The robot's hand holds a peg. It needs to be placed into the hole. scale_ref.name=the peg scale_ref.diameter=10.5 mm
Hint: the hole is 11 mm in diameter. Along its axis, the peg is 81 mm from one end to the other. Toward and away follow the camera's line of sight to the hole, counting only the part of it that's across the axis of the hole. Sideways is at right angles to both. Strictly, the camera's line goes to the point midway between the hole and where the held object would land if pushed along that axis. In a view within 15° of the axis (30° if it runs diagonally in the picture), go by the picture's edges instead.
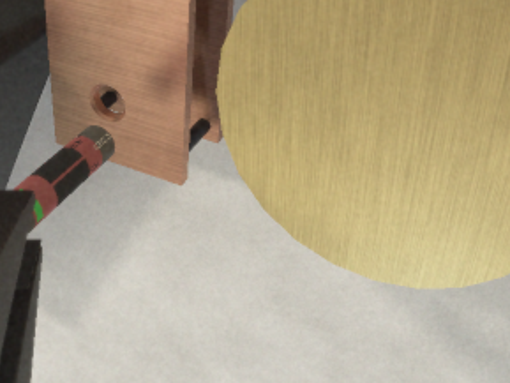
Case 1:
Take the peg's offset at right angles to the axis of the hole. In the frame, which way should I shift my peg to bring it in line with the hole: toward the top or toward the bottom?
top

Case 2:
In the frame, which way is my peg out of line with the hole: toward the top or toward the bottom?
bottom

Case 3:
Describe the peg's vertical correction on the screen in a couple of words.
Move it up

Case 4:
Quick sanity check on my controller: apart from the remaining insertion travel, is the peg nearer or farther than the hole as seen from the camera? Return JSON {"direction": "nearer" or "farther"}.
{"direction": "nearer"}

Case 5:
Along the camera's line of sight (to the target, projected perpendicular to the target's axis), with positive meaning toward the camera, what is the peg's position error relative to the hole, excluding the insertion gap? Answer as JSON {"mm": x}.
{"mm": 6.0}
